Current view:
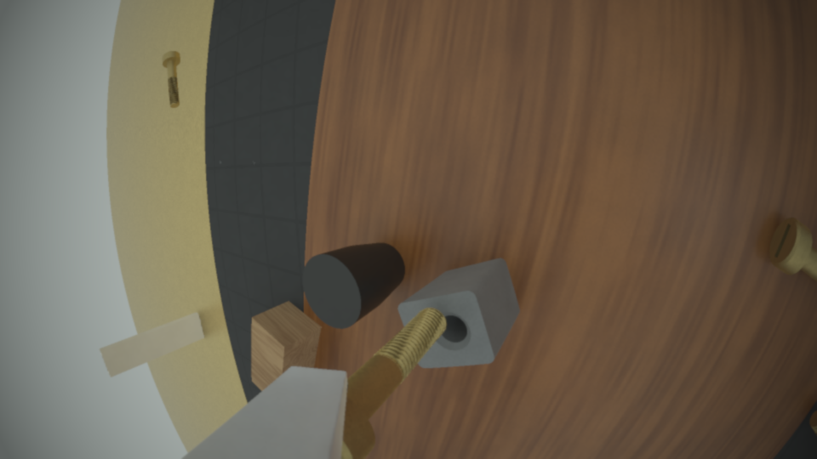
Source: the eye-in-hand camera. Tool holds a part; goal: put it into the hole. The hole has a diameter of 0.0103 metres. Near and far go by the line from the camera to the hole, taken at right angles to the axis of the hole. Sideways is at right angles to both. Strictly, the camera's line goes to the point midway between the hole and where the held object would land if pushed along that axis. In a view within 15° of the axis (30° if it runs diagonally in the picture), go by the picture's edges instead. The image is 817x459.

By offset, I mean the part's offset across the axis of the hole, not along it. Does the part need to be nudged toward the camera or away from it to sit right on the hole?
Away from it
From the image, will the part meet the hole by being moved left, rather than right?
No
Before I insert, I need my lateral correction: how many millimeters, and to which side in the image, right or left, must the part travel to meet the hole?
6.6 mm, right
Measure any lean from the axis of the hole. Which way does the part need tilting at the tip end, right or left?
Right
